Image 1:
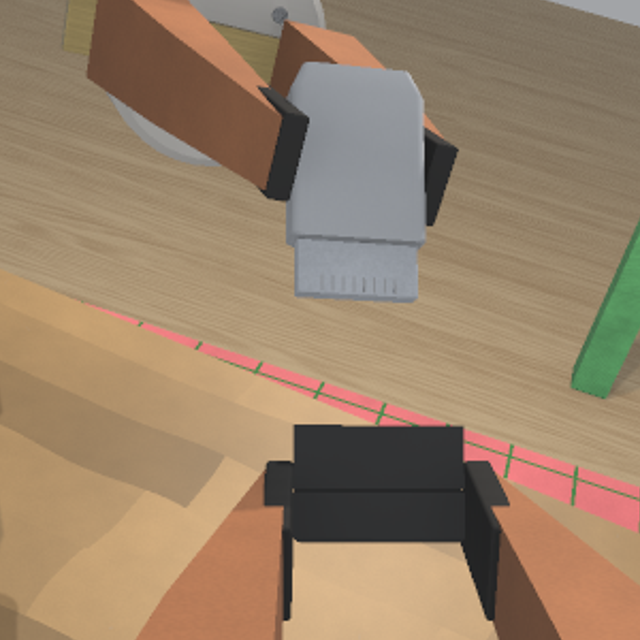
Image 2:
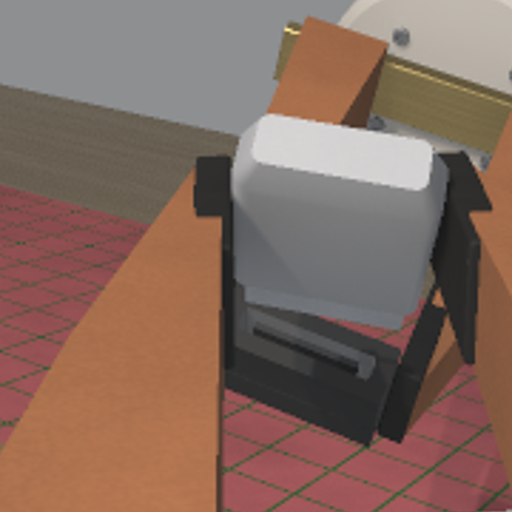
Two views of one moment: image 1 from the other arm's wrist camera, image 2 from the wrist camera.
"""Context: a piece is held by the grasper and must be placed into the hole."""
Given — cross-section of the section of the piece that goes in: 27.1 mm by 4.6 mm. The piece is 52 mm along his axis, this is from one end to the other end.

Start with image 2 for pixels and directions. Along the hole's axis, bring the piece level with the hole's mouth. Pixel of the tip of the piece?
(315, 373)

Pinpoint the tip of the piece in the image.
(324, 304)

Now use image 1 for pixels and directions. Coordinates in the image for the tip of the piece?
(356, 297)

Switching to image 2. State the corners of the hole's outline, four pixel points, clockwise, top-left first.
(246, 306), (377, 358), (368, 380), (236, 327)

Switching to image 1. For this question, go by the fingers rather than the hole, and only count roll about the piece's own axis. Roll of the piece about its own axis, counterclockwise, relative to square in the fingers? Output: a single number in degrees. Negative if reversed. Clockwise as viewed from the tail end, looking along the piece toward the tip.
-13

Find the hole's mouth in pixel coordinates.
(376, 428)

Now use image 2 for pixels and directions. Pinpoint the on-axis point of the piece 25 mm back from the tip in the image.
(332, 238)

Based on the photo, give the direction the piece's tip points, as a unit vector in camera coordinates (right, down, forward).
[0.01, 0.51, 0.86]

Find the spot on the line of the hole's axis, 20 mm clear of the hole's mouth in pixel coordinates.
(311, 296)

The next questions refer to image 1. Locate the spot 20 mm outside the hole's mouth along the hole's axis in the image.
(376, 335)

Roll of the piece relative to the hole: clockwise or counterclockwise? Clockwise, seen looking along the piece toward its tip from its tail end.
counterclockwise

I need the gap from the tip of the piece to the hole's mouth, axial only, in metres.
0.0295

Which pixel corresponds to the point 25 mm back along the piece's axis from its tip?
(355, 188)

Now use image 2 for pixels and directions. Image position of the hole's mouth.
(306, 342)

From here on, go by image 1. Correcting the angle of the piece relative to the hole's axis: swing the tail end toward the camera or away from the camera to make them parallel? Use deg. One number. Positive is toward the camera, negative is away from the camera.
2

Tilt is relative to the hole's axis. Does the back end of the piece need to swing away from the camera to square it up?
No

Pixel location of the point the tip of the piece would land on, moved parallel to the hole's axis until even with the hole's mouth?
(356, 431)

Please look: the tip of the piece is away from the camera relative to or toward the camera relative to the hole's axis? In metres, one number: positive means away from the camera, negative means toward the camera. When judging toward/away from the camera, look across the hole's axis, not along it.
0.0050

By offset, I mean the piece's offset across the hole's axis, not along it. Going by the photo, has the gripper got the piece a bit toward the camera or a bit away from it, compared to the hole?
A bit away from the camera, 5.0 mm.

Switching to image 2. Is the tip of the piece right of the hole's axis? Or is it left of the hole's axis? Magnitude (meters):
0.0025 m right

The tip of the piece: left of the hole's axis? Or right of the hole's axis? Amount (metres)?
0.0025 m right
